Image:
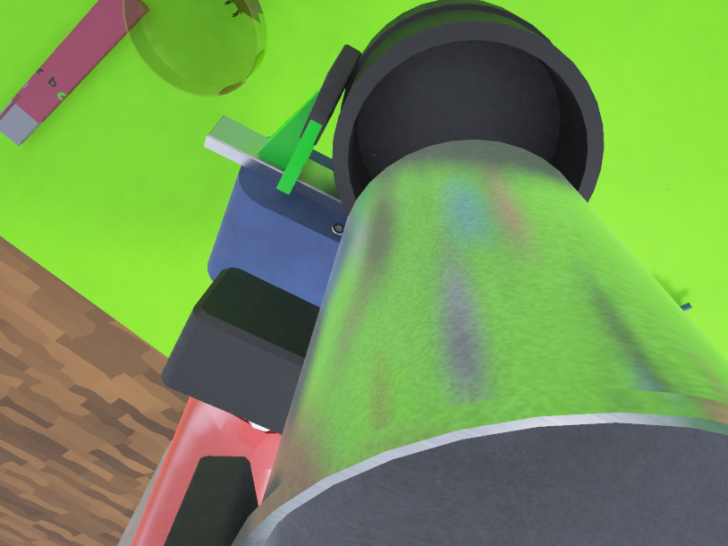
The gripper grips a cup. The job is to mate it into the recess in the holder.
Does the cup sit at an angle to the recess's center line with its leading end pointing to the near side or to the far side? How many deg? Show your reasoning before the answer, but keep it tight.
If it were straight, the cup would be seen about 33° from end-on
It's seen about 34° from end-on
Its rear end leans 34 - 33 = 1° to the far side, so its leading end points to the near side
Answer: near side, 1 degree
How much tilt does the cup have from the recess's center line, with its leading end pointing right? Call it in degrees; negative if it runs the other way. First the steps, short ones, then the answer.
Leading end at (464, 256)
50 mm back along its center line: (512, 484)
If it were straight, that would be at (504, 478)
The difference has a component of 6.5 px right
At about 8.31 px/mm, that's 6.5 / 8.31 = 0.8 mm
Its rear end leans asin(0.8 / 50) = 1° that way, so its leading end points left
Answer: -1
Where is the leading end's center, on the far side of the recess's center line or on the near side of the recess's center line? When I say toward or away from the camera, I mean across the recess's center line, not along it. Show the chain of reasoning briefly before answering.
Leading end at (464, 256), recess at (466, 165)
Gap along the axis ≈ 29.7 mm
Pushed straight in, it lands at (453, 195)
Its miss has a component of 26.2 px to the far side
Scale that way ≈ 3.54 px/mm
Offset = 26.2 / 3.54 = 7.4 mm
Answer: far side
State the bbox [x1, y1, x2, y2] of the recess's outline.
[348, 40, 587, 265]
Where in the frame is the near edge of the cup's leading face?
(438, 144)
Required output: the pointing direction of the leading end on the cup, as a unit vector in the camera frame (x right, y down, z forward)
[-0.02, -0.50, 0.87]
